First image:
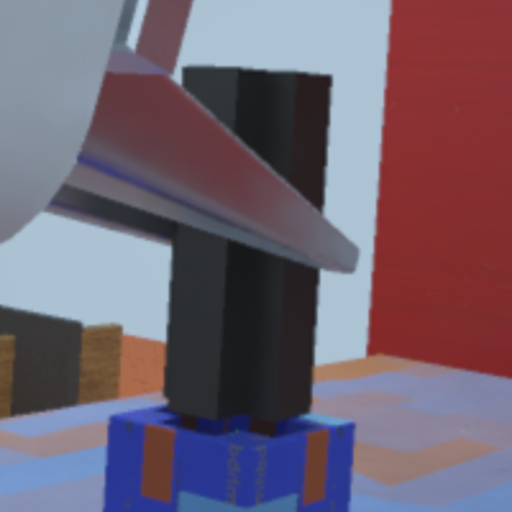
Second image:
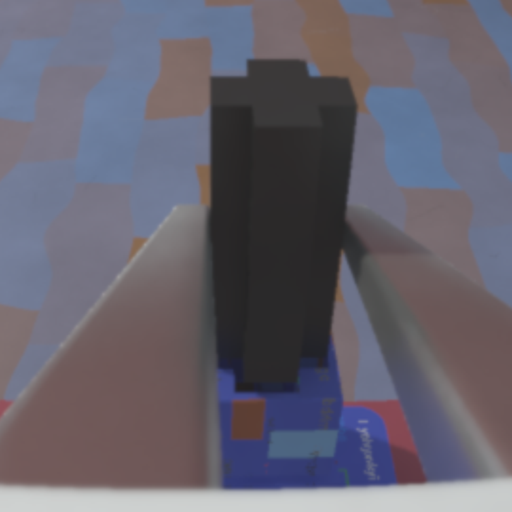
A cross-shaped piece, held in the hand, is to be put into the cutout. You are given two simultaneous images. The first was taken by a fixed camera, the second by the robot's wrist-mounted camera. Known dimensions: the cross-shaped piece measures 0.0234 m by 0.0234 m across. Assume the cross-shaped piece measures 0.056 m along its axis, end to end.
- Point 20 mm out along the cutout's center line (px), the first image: (242, 299)
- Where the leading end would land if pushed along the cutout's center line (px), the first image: (235, 419)
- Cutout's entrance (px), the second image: (263, 346)
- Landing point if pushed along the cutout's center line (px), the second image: (266, 348)
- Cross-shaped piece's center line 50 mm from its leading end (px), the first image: (254, 105)
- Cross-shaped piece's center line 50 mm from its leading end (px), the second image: (280, 121)
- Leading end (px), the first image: (236, 405)
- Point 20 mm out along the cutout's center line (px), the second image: (268, 270)
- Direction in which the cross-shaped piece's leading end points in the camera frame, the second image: [0.01, 0.81, 0.58]
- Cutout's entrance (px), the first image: (234, 418)

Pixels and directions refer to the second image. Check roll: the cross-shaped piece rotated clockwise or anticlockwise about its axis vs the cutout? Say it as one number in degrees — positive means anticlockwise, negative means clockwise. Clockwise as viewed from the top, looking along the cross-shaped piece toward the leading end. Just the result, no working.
0
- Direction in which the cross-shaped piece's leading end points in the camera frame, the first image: [-0.06, 1.00, 0.04]
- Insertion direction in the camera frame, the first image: [-0.07, 1.00, 0.04]
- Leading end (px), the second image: (267, 339)
